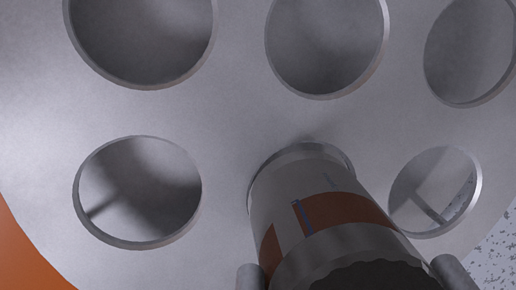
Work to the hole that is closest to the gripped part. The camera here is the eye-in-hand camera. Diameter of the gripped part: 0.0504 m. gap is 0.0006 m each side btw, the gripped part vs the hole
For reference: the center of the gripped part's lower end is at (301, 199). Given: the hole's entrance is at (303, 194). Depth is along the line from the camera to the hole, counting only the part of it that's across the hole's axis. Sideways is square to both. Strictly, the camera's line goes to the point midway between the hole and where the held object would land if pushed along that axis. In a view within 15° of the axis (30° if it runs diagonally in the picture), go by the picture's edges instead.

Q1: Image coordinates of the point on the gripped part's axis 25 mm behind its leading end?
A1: (315, 229)

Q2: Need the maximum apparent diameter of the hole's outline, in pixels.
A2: 109 px

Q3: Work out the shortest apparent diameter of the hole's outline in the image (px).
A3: 92 px

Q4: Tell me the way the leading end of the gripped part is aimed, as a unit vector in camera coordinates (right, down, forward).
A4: [-0.12, -0.34, 0.93]

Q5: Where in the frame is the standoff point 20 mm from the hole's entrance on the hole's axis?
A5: (318, 216)

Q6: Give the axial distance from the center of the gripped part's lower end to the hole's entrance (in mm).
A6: 3.9 mm

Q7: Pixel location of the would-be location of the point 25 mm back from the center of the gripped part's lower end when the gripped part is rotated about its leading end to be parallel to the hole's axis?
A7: (321, 228)

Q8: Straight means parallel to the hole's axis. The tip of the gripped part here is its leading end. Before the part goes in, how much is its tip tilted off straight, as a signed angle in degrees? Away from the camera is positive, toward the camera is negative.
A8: +3°

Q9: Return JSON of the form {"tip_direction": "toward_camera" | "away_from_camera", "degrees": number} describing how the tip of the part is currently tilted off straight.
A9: {"tip_direction": "away_from_camera", "degrees": 3}

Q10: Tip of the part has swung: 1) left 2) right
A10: 2
